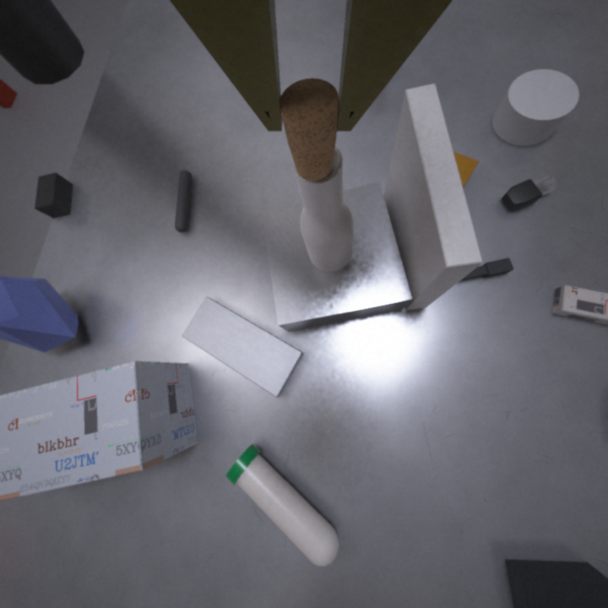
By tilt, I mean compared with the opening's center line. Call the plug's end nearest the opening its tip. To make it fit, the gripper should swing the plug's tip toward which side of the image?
Right
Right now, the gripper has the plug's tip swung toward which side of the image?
Left
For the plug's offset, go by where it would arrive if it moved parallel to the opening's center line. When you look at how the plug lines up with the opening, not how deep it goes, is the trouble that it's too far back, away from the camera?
No
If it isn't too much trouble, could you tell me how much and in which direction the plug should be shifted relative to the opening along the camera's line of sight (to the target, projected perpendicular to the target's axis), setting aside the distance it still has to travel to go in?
5.8 mm away from the camera
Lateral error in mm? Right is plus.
-1.6 mm
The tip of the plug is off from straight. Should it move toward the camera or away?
away
